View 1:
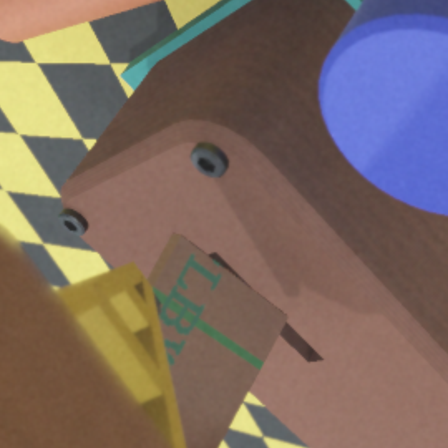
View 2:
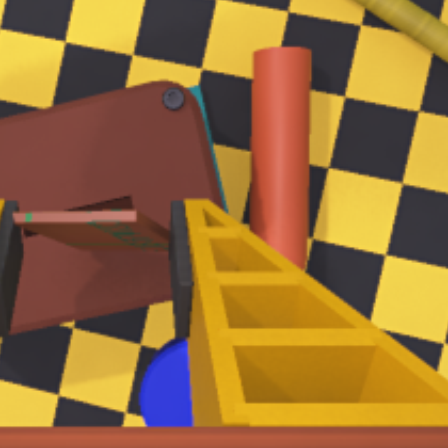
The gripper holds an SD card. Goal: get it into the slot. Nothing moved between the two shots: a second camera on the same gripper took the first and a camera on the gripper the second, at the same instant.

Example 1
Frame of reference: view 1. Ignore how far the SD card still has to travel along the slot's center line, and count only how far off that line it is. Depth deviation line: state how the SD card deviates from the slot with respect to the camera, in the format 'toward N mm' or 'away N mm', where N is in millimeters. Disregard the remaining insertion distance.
toward 13 mm
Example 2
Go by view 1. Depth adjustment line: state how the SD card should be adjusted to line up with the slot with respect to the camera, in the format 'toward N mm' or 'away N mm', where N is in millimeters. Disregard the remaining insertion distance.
away 13 mm
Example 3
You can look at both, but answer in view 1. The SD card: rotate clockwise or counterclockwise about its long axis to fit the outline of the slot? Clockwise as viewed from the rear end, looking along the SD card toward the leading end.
Counterclockwise
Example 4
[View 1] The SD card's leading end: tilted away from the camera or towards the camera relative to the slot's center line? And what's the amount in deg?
19 degrees towards
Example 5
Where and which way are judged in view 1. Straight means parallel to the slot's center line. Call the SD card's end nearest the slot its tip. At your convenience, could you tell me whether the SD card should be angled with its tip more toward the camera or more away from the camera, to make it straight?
Away
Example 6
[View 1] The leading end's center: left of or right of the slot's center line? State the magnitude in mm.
6 mm left
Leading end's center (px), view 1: (234, 276)
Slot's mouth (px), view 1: (263, 309)
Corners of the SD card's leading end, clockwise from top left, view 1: (172, 232), (182, 234), (289, 316), (279, 313)
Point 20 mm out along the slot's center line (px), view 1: (203, 413)
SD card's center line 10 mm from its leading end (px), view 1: (200, 338)
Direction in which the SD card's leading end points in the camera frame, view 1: [0.47, -0.88, 0.09]
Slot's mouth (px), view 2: (77, 216)
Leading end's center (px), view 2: (133, 246)
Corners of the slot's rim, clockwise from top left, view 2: (20, 220), (130, 195), (134, 213), (24, 238)
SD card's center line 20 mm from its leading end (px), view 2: (97, 229)
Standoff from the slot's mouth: 5 mm
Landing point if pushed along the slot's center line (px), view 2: (135, 245)
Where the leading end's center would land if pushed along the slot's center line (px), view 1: (250, 249)
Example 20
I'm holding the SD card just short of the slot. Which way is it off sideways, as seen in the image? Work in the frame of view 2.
Right.
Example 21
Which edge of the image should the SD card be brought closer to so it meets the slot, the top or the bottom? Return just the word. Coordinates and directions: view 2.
top
